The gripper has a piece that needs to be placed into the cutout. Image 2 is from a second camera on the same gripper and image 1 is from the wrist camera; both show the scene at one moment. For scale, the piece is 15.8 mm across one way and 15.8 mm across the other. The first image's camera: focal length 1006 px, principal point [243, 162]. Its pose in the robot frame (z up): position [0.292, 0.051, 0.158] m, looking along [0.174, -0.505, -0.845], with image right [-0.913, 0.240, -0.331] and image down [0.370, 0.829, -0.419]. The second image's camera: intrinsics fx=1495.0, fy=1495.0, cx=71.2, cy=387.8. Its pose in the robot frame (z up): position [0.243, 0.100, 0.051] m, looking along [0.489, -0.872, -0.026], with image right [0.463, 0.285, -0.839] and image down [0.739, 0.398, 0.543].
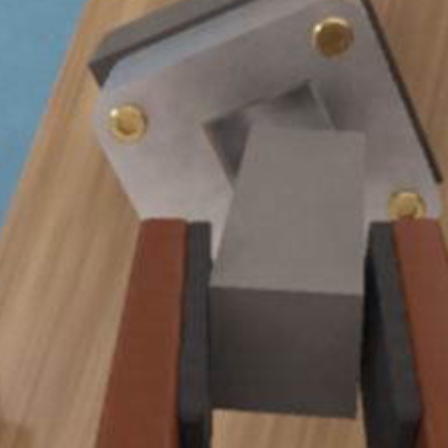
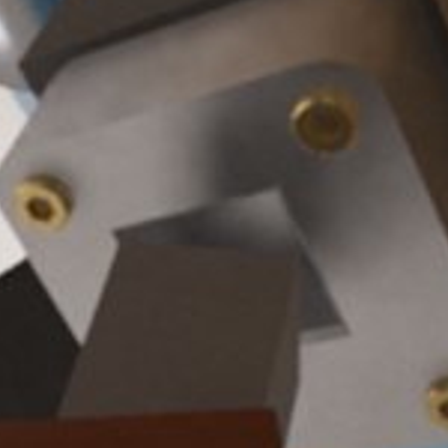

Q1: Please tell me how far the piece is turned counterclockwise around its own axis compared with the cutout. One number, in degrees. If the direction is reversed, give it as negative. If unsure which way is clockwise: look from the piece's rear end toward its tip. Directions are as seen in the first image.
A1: -24
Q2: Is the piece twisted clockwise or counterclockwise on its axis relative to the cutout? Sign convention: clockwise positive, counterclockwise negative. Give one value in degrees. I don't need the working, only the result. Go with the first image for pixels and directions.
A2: 24
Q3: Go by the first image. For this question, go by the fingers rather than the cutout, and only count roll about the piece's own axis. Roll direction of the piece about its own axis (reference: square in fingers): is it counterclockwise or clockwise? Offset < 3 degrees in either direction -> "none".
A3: none
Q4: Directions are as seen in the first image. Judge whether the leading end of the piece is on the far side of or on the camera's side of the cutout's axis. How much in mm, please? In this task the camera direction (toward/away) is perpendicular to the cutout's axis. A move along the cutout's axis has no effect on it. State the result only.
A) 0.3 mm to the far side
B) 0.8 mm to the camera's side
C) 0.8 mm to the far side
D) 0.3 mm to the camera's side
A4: C
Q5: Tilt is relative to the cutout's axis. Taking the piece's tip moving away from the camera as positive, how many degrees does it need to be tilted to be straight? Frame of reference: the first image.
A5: 2°
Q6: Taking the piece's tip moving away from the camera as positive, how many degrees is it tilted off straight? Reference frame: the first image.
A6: -2°
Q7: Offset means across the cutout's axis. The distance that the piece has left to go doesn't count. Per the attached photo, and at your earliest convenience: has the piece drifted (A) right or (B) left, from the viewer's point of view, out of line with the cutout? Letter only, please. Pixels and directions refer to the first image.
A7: A
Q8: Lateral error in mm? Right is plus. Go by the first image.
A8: 3.6 mm
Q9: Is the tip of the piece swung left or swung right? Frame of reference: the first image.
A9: It's swung right.
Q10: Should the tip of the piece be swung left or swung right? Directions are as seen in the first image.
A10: It should be swung left.
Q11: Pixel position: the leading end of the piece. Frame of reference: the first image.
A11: [306, 180]
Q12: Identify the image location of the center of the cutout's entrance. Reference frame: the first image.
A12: [280, 152]
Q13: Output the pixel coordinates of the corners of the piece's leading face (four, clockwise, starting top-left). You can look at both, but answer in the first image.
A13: [251, 127], [365, 131], [359, 231], [251, 226]
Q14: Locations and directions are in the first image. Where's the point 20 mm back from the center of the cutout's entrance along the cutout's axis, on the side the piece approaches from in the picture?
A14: [281, 208]
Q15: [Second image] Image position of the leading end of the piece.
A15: [212, 313]
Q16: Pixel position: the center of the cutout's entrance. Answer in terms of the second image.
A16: [230, 282]
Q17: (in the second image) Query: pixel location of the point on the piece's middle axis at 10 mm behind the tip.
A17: [189, 393]
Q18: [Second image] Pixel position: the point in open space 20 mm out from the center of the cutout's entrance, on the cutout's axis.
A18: [176, 421]
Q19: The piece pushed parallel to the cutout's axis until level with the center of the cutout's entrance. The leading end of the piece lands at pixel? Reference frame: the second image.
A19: [236, 252]
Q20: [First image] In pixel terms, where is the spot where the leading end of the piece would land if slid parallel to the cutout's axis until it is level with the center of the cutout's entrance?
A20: [304, 156]
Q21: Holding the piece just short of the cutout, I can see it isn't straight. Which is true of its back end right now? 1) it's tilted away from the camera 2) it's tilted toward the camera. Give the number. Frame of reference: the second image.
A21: 1
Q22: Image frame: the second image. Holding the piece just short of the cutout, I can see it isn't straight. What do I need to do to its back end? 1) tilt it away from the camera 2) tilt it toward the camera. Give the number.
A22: 2
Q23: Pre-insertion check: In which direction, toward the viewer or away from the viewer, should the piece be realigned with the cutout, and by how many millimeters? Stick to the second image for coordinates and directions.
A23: Away from the viewer, 3.7 mm
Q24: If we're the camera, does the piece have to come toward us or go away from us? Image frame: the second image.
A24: away from us
